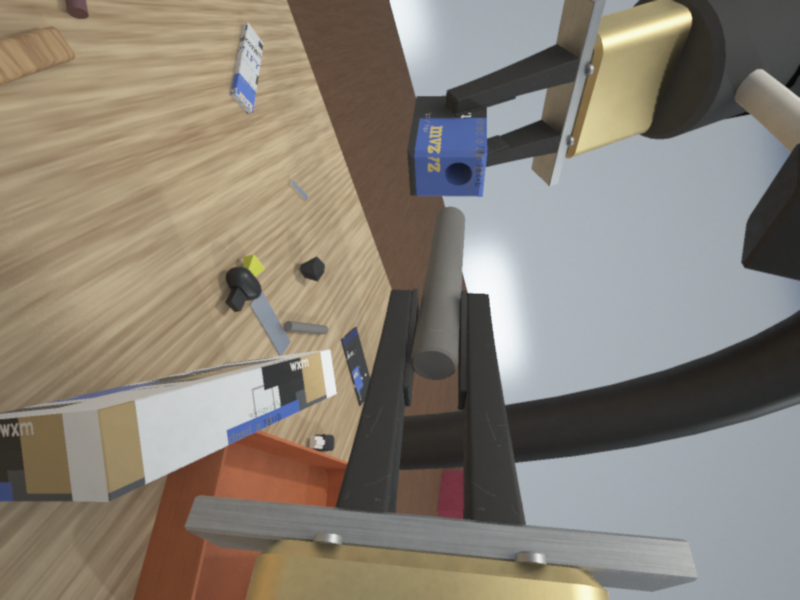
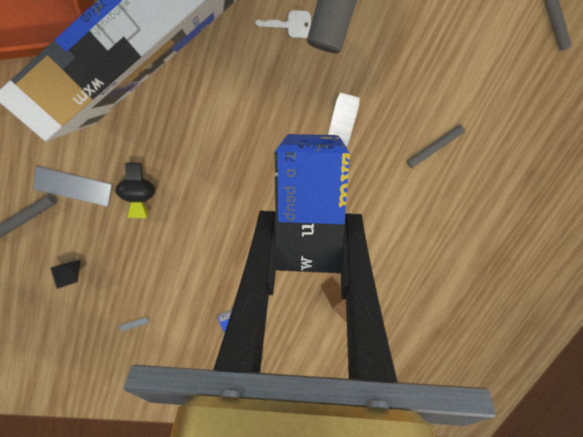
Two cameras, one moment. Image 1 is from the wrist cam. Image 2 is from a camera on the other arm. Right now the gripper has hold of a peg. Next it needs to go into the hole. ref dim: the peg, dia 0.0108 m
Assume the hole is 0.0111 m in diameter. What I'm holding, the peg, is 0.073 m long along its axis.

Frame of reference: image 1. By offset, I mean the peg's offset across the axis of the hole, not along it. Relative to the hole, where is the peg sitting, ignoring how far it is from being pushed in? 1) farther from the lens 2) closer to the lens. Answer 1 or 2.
2
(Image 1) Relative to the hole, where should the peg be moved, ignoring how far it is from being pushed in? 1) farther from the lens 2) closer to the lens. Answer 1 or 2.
1
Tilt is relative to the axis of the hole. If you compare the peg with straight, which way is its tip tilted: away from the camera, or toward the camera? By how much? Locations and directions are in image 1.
Away from the camera, 16 degrees
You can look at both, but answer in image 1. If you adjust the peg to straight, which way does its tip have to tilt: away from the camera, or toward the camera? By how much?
Toward the camera, 16 degrees
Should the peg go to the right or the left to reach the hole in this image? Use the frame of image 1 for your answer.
The right
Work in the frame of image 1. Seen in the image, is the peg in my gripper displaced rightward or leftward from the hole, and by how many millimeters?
Leftward, 2 mm
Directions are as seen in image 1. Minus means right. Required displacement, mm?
-2 mm
